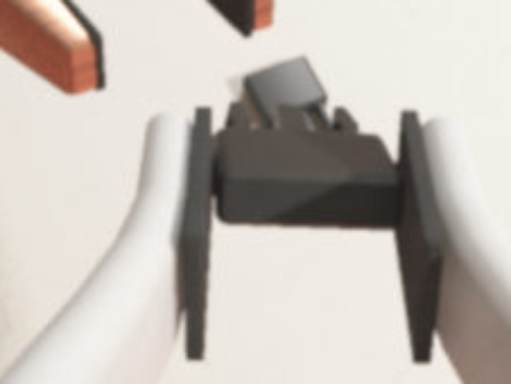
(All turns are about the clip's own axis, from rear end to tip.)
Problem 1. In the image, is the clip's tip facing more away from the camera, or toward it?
Away

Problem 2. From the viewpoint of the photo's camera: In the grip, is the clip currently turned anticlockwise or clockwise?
Clockwise

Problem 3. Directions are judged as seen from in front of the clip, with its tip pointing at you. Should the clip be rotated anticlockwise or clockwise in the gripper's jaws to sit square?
Clockwise

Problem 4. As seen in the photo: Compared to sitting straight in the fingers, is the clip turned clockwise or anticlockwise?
Clockwise

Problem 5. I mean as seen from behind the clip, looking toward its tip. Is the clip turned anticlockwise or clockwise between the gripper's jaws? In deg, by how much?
Clockwise, 3 degrees
